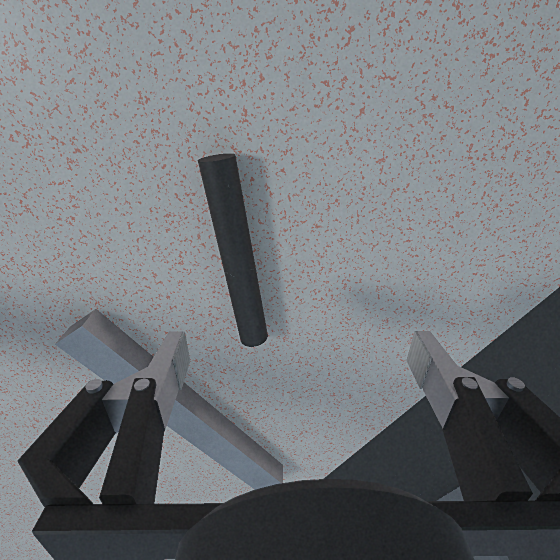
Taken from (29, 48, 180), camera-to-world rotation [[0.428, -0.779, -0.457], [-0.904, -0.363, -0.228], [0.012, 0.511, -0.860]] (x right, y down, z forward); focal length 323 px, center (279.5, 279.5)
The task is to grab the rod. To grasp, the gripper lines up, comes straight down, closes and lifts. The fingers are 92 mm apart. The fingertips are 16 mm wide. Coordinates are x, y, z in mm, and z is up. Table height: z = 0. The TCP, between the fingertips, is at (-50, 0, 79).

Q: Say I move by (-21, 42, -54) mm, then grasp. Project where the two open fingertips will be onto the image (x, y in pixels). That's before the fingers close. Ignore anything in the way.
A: (126, 282) and (291, 282)

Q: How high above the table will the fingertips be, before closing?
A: 25 mm

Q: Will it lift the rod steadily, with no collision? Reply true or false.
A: false

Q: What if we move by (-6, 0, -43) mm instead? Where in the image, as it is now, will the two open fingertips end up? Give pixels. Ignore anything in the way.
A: (203, 298) and (375, 298)

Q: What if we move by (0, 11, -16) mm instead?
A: (172, 314) and (378, 314)

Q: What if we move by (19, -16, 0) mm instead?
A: (241, 326) and (472, 326)

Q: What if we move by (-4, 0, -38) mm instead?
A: (202, 301) and (378, 301)
